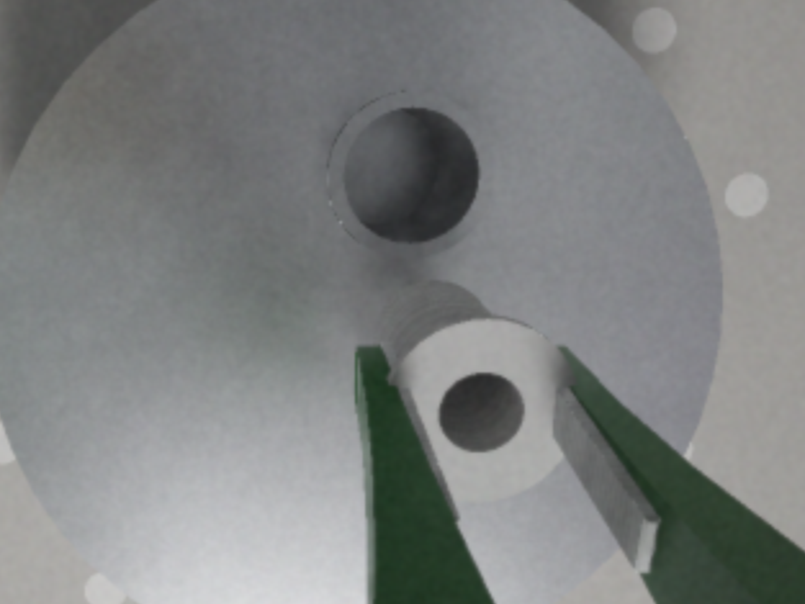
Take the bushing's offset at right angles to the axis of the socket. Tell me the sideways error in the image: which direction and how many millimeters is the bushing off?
Right, 1.4 mm

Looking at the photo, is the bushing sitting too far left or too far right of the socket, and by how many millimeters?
Too far right, 1.4 mm

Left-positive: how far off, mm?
-1.4 mm

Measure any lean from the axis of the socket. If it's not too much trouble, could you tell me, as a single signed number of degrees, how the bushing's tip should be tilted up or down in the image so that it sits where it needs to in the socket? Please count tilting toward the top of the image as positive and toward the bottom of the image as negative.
-6°

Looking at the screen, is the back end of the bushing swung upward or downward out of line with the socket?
downward

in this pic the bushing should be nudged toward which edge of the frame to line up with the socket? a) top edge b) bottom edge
a

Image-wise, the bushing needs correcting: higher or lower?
Higher

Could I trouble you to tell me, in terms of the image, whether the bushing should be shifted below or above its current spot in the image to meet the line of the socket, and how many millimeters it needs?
Above, 24.2 mm
